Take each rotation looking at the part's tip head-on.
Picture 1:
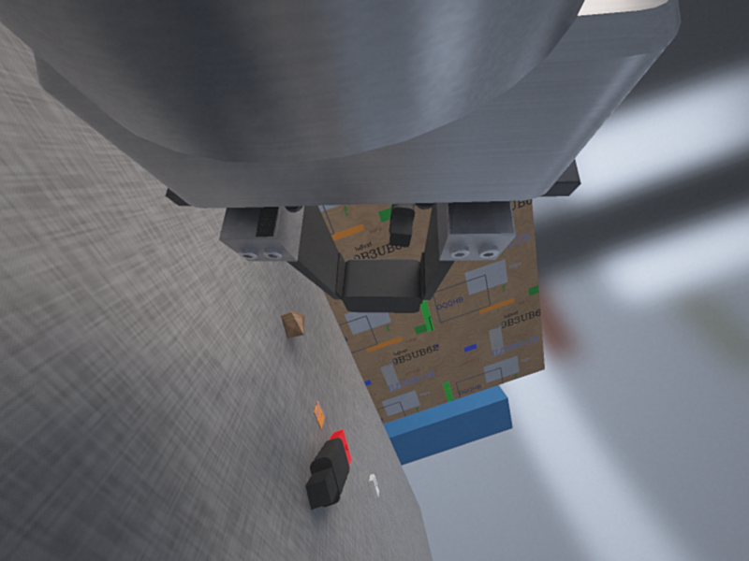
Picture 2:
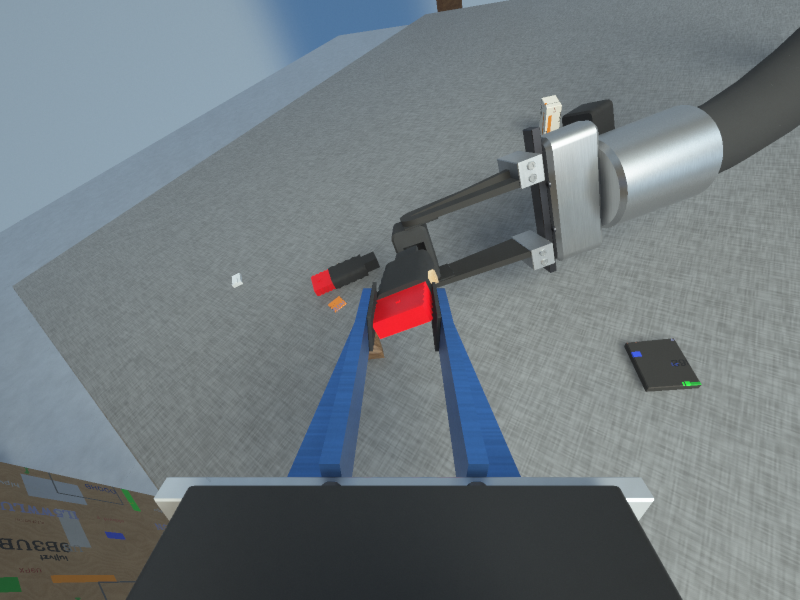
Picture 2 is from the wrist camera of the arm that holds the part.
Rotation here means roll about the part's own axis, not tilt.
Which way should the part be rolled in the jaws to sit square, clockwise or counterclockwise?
Counterclockwise

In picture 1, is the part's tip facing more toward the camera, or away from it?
Toward
